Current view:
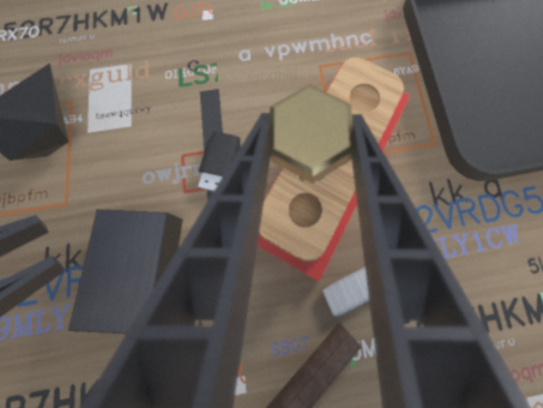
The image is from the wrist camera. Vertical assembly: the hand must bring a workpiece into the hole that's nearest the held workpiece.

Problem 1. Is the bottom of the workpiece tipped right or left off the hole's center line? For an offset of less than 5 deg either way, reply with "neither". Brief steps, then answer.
Bottom at (310, 164)
30 mm back along its center line: (311, 142)
If it were straight, that would be at (311, 142)
The difference has a component of 0.0 px right
At about 3.02 px/mm, that's 0.0 / 3.02 = 0.0 mm
Its top leans asin(0.0 / 30) = 0° that way
=> neither

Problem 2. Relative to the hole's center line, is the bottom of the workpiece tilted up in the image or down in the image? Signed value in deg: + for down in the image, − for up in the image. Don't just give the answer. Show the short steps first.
Bottom at (310, 164)
30 mm back along its center line: (311, 142)
If it were straight, that would be at (311, 142)
The difference has a component of 0.0 px down in the image
At about 2.92 px/mm, that's 0.0 / 2.92 = 0.0 mm
Its top leans asin(0.0 / 30) = 0° that way
=> 0

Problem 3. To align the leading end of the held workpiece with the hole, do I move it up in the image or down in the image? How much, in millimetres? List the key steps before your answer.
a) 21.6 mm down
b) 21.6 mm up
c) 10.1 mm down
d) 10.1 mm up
Bottom at (310, 164), hole at (305, 209)
Gap along the axis ≈ 57.5 mm
Pushed straight in, it lands at (310, 189)
Its miss has a component of 19.9 px up in the image
Scale that way ≈ 1.98 px/mm
Offset = 19.9 / 1.98 = 10.1 mm
=> c
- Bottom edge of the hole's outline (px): (305, 227)
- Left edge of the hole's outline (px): (288, 209)
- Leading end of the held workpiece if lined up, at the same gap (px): (303, 189)
